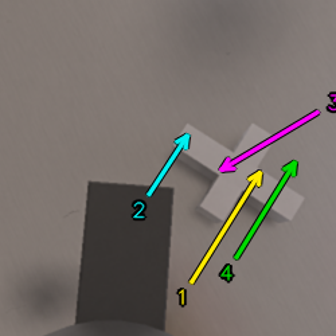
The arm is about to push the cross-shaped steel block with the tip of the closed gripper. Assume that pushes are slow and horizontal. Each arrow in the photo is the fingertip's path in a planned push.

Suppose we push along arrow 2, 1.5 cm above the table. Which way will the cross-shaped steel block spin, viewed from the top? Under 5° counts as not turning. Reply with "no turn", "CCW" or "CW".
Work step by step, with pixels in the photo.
The push goes from (148, 194) to (187, 135).
In the photo, it goes mostly up.
The center of mass is at (234, 174).
The push's line passes left of the center of mass.
Pushing up, left of the center of mass, turns it clockwise.
Answer: CW
